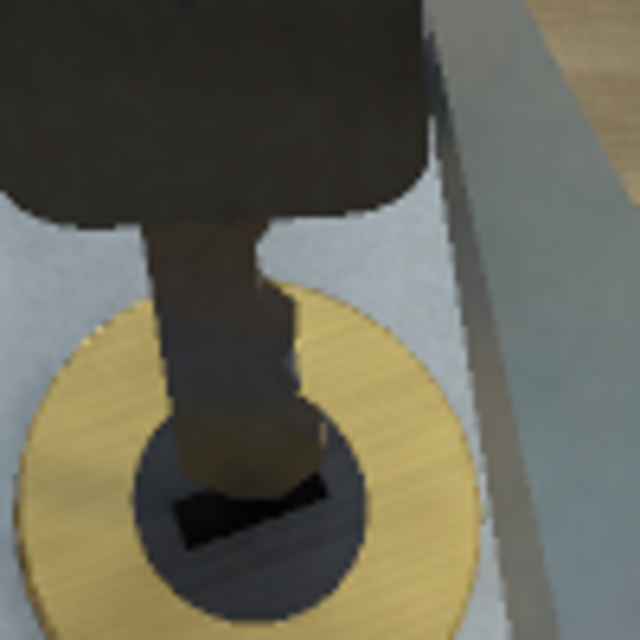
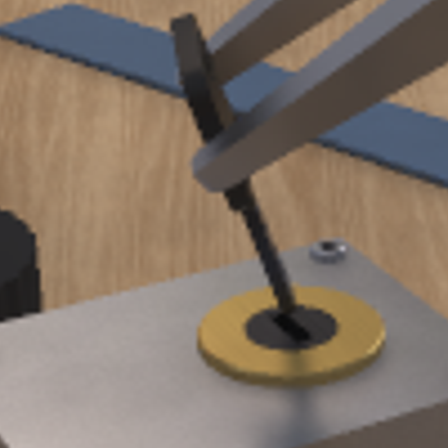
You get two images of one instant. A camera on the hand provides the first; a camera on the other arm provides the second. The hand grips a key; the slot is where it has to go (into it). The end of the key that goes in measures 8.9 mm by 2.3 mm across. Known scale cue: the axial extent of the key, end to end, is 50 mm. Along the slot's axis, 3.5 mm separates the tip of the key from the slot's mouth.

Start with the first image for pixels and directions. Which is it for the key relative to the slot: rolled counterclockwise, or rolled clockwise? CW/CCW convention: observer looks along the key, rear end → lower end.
clockwise

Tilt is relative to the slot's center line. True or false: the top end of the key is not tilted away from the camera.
False

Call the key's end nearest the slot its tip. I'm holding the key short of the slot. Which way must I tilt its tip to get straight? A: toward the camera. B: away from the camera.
B

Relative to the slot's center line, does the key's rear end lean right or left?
left

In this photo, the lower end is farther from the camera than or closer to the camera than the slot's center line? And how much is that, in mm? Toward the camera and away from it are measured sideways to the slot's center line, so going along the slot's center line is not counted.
0.0 mm
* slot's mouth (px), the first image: (250, 500)
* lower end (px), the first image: (256, 482)
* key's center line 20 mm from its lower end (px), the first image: (229, 273)
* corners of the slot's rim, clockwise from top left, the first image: (169, 503), (311, 451), (330, 498), (187, 551)
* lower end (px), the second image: (290, 307)
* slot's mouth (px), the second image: (291, 327)
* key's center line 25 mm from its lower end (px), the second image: (241, 184)
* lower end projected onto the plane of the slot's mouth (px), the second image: (291, 327)
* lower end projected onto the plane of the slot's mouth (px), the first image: (251, 500)

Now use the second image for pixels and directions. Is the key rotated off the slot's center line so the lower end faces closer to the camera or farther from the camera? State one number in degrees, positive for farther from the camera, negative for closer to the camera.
12

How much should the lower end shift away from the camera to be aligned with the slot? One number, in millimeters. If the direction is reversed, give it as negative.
-0.1
